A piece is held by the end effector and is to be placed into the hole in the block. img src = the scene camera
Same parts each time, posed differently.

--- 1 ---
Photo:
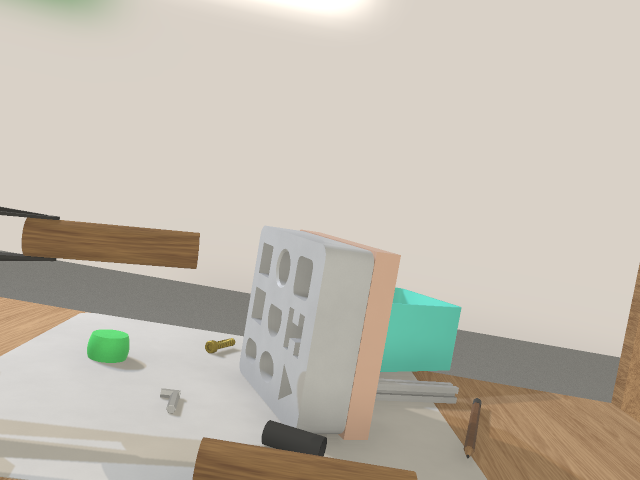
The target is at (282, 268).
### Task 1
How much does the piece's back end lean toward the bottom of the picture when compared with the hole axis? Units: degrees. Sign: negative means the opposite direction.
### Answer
2.2
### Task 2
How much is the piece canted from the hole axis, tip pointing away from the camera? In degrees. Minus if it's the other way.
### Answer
-10.1
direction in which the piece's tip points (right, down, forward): [0.97, 0.09, 0.24]

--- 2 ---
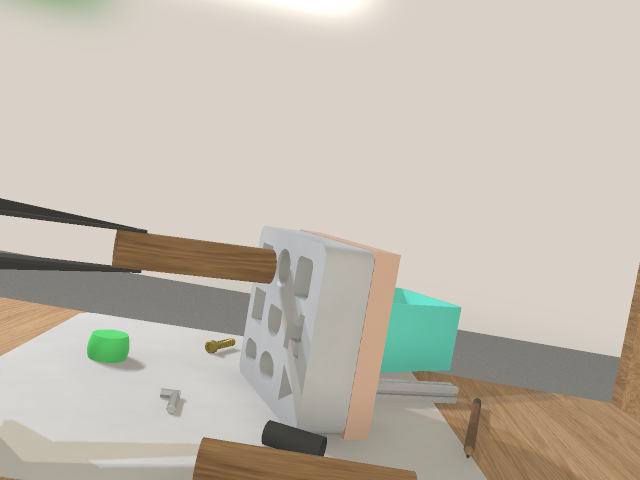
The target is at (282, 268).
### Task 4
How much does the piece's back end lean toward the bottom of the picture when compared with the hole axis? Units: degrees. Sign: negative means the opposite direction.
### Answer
0.0
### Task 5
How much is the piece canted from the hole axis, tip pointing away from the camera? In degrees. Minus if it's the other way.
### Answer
0.0
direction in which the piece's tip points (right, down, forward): [0.91, 0.13, 0.40]

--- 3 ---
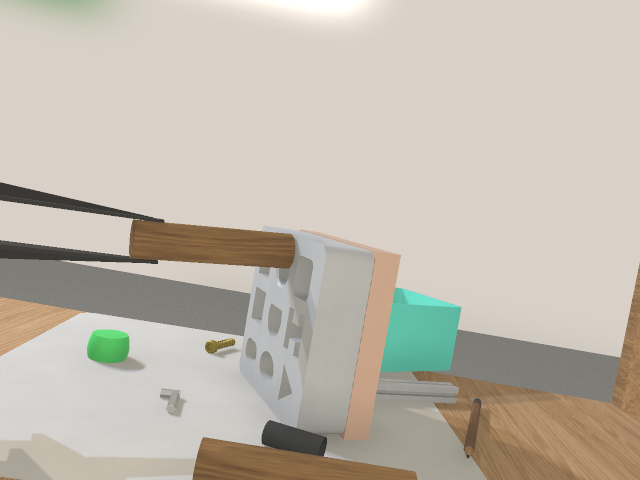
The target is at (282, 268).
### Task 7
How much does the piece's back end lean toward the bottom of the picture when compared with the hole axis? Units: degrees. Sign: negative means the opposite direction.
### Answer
2.9
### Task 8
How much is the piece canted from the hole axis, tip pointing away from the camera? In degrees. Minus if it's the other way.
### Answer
-0.2
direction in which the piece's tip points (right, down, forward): [0.91, 0.08, 0.40]

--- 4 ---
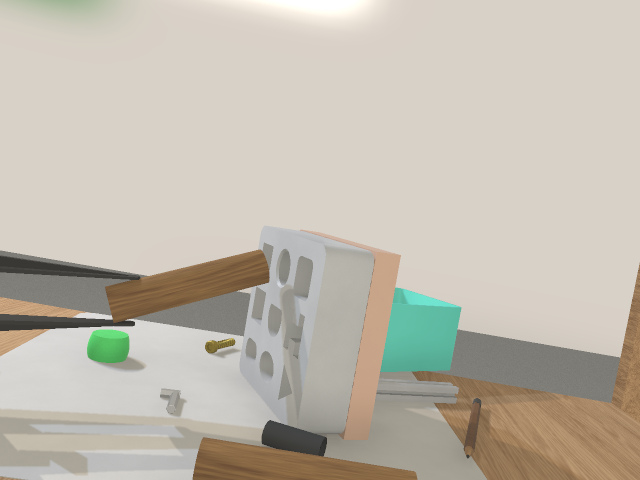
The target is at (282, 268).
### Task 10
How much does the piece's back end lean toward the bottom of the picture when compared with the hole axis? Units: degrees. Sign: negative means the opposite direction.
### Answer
20.4
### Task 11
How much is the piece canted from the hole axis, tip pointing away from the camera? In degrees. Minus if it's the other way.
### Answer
-3.8
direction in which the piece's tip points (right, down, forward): [0.91, -0.22, 0.34]

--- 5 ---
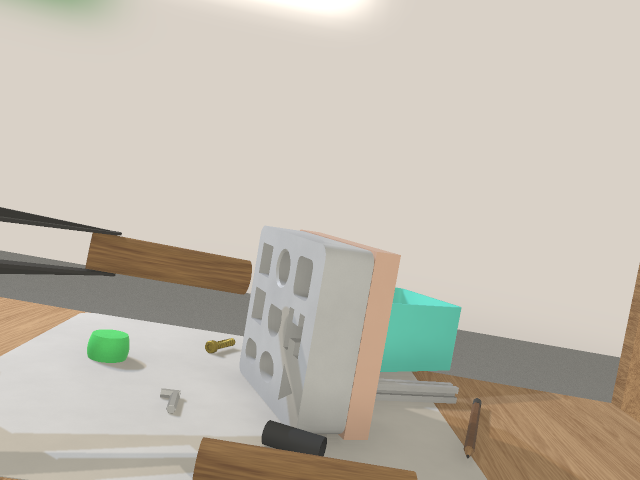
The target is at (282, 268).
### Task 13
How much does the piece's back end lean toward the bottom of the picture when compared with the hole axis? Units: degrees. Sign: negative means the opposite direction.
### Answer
-3.6
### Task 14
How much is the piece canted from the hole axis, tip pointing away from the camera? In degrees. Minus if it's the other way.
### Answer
-1.6
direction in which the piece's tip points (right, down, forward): [0.91, 0.19, 0.37]

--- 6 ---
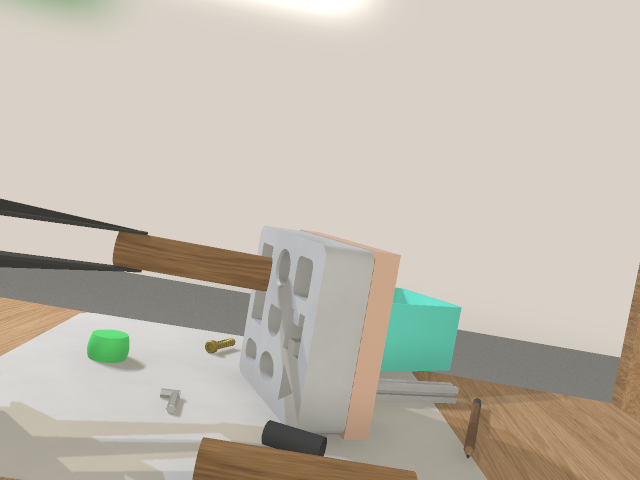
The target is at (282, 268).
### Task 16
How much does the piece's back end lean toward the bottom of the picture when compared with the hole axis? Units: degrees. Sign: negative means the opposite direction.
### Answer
-3.5
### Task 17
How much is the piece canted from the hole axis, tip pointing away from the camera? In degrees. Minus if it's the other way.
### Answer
-15.5
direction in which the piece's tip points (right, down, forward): [0.97, 0.18, 0.14]

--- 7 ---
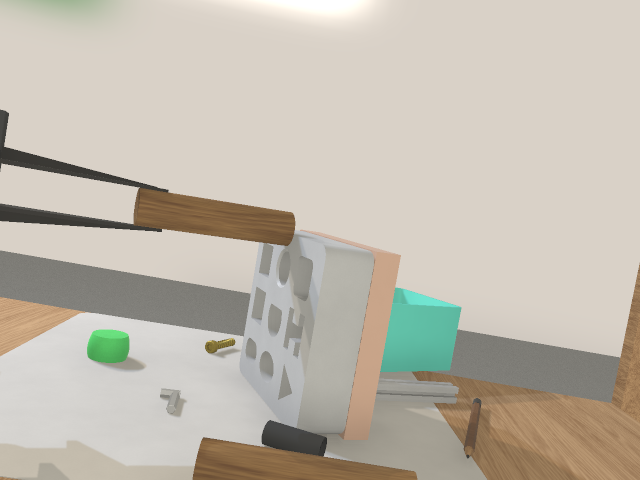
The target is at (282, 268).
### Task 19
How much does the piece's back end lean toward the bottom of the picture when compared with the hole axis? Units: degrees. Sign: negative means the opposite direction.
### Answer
0.0
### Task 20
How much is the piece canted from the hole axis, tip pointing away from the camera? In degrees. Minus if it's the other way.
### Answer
0.0
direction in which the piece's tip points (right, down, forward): [0.91, 0.13, 0.40]

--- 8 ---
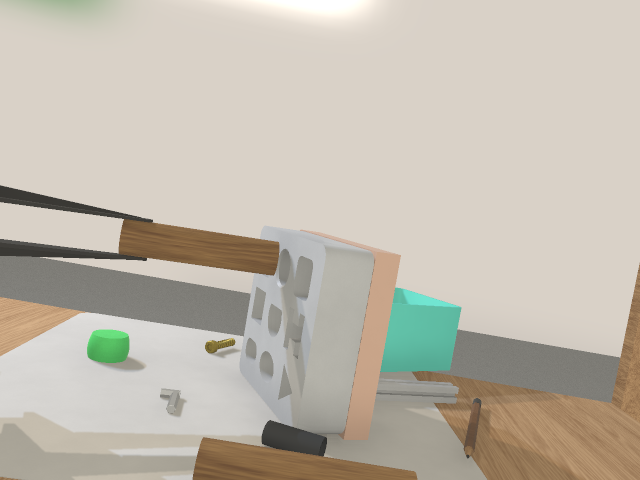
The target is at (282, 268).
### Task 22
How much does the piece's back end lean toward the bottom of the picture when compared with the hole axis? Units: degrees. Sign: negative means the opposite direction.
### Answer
-1.3
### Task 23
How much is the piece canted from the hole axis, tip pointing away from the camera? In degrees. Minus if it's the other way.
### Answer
-10.9
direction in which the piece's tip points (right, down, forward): [0.96, 0.15, 0.22]
